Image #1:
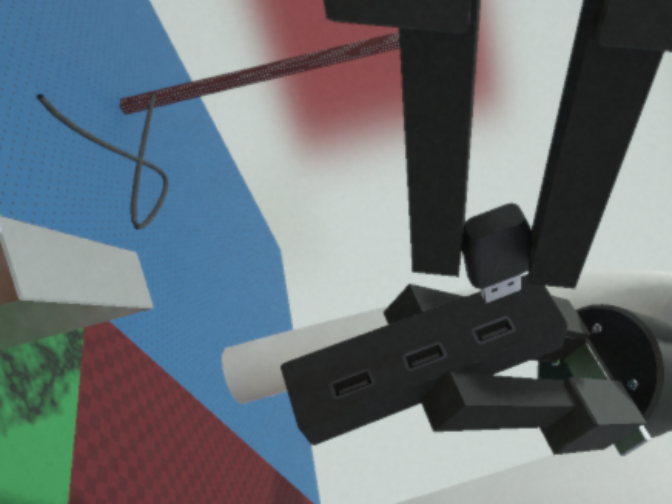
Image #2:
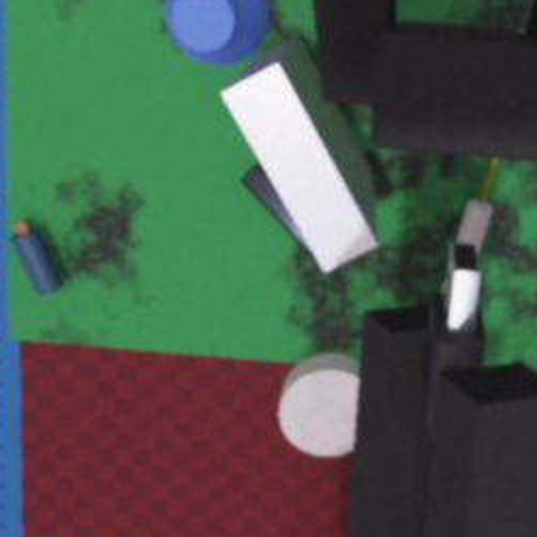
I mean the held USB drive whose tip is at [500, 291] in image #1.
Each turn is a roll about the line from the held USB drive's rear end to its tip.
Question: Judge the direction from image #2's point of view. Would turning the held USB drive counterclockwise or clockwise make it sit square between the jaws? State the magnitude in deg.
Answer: 26.4 deg counterclockwise
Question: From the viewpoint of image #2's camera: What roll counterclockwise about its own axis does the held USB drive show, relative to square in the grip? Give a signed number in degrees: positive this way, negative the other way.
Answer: -26.4
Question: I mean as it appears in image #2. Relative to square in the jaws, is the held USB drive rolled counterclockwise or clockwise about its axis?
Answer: Clockwise
